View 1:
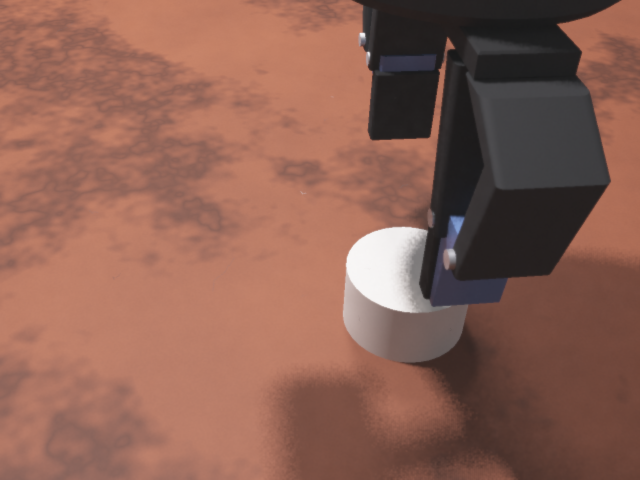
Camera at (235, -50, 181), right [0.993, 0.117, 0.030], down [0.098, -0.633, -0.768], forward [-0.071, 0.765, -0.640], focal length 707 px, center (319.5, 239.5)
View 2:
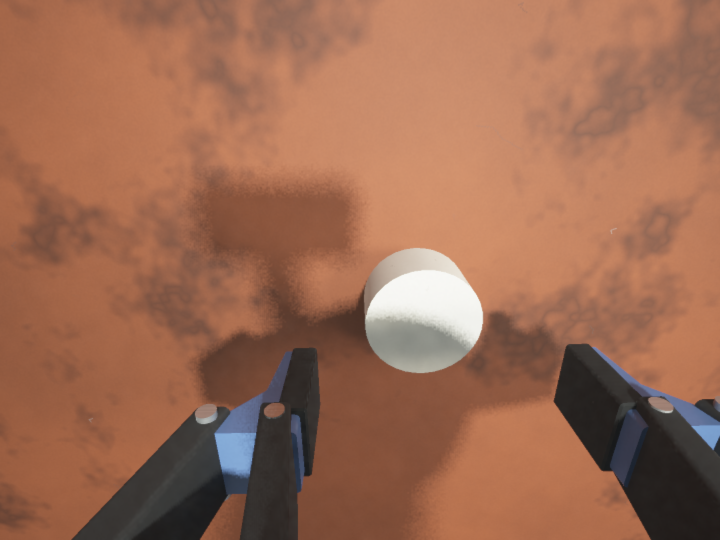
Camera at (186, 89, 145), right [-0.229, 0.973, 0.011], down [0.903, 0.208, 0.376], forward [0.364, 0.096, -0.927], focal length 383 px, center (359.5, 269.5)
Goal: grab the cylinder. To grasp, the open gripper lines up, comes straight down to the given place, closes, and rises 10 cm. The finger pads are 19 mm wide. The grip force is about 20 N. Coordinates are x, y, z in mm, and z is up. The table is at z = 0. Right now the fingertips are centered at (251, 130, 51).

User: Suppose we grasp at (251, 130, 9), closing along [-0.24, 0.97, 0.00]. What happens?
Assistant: It's held firmly, and lifts cleanly.
